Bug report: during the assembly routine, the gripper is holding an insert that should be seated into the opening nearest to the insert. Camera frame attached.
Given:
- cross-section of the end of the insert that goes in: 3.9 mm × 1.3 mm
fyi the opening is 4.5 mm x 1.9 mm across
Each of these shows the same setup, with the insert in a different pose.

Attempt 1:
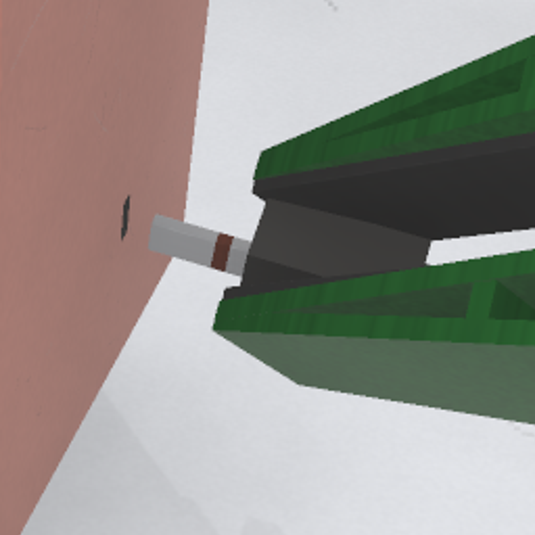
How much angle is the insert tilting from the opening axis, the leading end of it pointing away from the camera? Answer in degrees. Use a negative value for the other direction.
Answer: -5.8

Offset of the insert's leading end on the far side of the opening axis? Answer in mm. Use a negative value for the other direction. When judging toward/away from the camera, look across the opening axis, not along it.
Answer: -1

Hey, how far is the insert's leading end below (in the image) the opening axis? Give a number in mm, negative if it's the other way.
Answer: 1

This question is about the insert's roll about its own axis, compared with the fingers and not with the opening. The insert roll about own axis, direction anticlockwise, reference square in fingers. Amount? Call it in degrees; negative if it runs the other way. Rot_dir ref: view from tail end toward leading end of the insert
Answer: -16.2
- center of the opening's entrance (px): (125, 217)

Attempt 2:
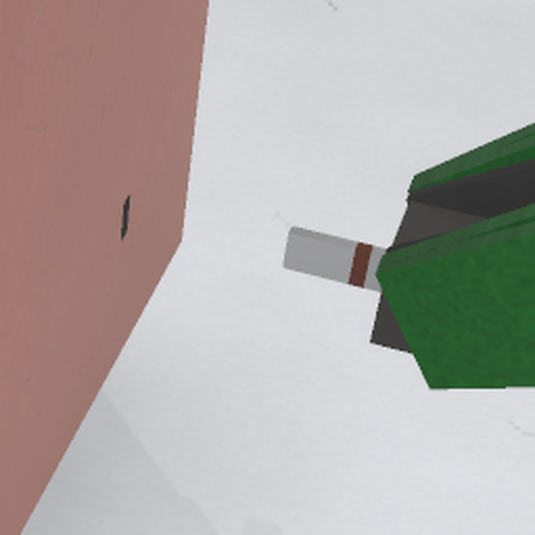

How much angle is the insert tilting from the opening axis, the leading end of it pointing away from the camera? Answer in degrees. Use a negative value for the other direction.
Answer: 0.0

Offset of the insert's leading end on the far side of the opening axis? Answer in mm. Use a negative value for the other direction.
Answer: -1

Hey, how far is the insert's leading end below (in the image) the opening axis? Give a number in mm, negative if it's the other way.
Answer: -1

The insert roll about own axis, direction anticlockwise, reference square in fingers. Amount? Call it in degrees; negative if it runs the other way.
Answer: -1.1
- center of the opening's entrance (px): (125, 217)

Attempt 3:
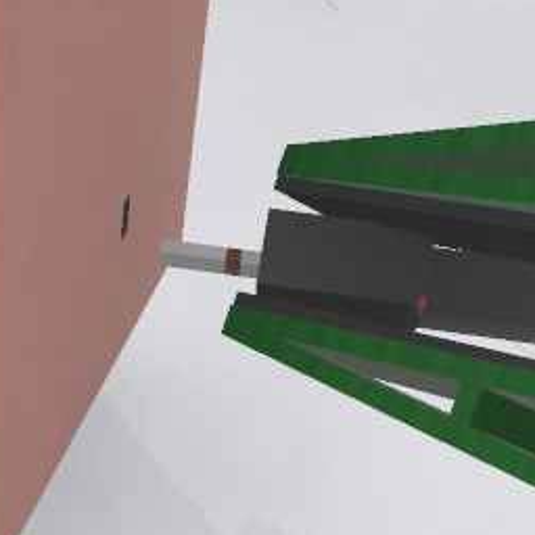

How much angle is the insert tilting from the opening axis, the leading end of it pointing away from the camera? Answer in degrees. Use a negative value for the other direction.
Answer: -6.5

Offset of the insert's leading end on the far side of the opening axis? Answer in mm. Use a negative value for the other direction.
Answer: 3

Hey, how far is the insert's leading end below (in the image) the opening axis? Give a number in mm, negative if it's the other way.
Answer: 2

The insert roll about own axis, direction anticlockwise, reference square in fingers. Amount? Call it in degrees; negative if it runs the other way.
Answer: -12.8
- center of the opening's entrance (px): (125, 217)

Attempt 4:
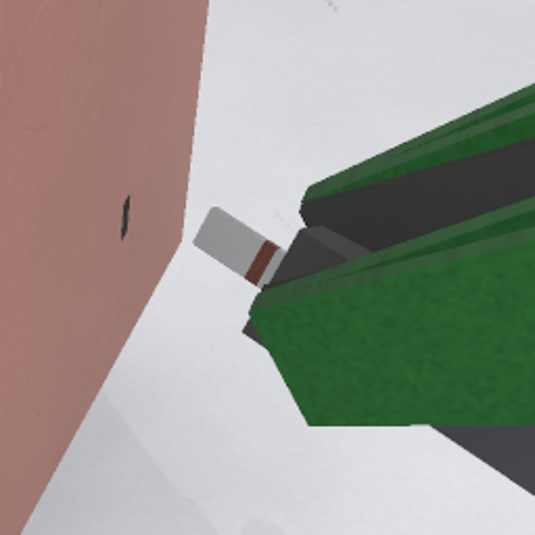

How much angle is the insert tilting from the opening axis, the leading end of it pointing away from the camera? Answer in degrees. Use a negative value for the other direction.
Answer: 10.6

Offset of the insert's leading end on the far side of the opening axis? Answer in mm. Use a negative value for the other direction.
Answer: 1

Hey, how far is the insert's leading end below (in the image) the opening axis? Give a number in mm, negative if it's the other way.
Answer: -1

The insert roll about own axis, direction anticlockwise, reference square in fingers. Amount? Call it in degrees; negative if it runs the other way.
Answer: -24.7
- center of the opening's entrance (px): (125, 217)

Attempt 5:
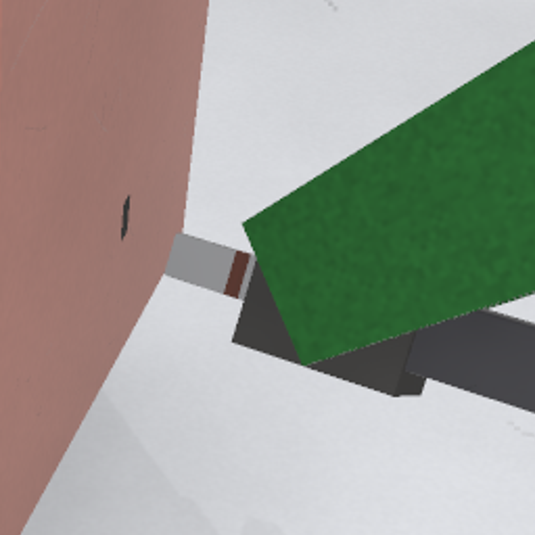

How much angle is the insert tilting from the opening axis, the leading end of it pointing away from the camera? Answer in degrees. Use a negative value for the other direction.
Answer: 14.6

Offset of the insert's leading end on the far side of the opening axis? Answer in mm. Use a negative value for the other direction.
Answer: -6

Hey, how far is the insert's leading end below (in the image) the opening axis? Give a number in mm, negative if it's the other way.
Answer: 2

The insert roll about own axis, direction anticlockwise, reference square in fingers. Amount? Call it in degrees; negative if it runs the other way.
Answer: -0.1
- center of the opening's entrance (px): (125, 217)

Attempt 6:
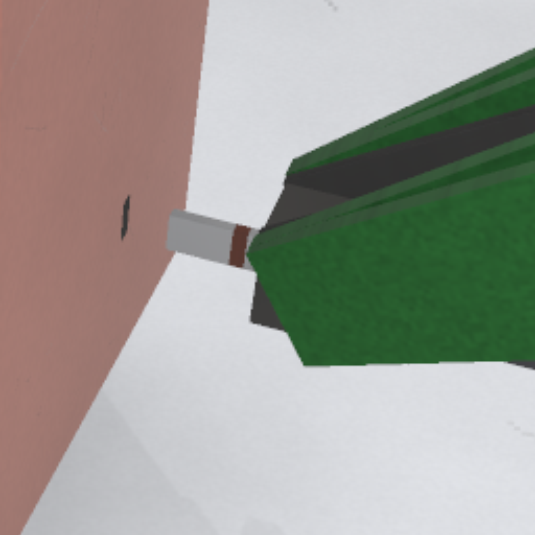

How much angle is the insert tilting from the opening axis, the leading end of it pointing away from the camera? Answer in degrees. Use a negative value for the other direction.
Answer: 0.0

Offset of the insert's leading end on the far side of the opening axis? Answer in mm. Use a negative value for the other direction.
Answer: 0

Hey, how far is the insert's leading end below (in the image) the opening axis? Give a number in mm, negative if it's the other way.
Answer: 0

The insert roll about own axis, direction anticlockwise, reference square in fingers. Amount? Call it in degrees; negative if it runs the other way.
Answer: 0.0
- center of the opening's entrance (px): (125, 217)

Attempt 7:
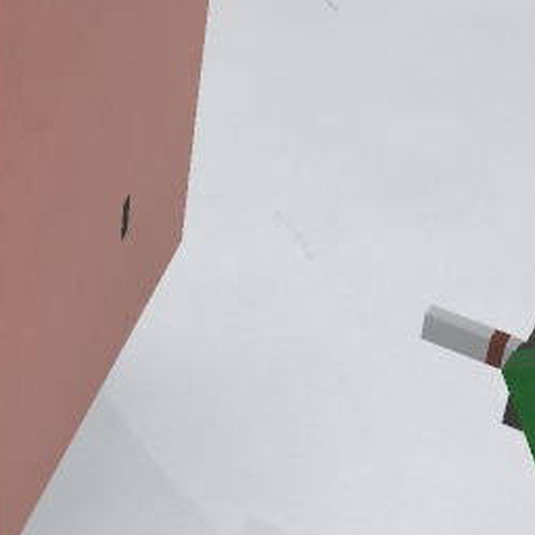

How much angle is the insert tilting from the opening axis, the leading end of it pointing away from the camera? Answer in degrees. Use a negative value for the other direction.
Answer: 7.0

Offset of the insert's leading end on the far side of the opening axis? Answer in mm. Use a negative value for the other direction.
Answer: 2

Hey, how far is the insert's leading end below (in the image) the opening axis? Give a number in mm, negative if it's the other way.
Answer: 2
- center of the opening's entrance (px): (125, 217)

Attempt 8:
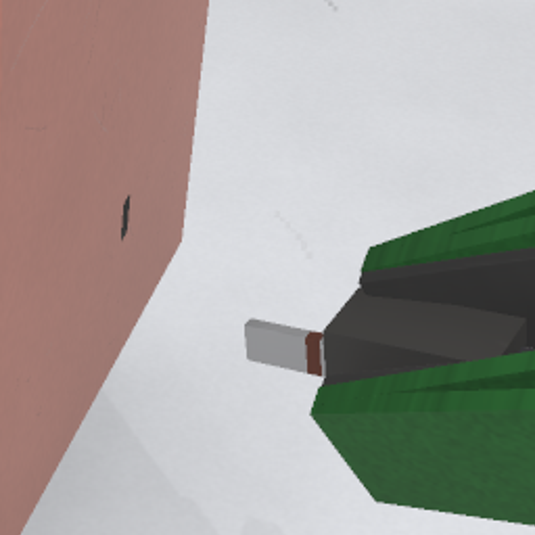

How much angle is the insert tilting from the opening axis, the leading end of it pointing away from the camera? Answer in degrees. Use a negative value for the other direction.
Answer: 16.8

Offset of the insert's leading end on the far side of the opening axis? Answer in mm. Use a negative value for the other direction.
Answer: -1

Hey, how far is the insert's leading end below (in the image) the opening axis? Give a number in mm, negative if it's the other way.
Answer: 8

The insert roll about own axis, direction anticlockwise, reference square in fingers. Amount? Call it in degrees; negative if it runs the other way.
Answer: -16.6
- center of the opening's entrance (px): (125, 217)
